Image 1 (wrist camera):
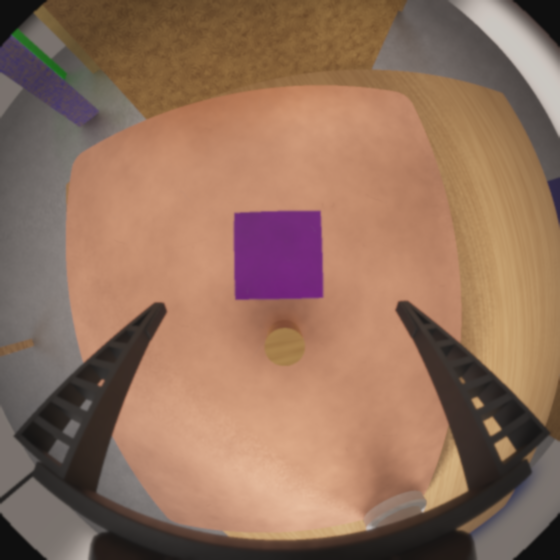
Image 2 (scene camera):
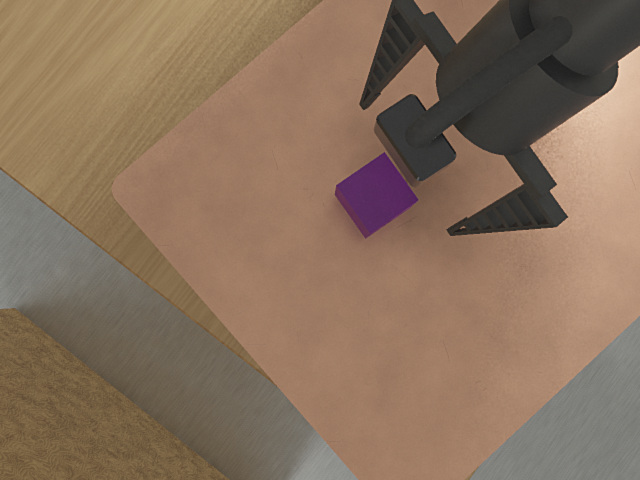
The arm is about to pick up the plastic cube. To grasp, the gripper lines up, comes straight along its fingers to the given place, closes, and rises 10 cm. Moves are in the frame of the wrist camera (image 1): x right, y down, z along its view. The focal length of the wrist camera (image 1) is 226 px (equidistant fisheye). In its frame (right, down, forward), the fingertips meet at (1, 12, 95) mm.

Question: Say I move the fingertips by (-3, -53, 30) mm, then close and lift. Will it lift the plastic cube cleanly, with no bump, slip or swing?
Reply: Yes

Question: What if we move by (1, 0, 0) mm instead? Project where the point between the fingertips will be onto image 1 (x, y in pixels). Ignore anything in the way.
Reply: (283, 309)

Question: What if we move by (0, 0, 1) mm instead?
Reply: (281, 308)
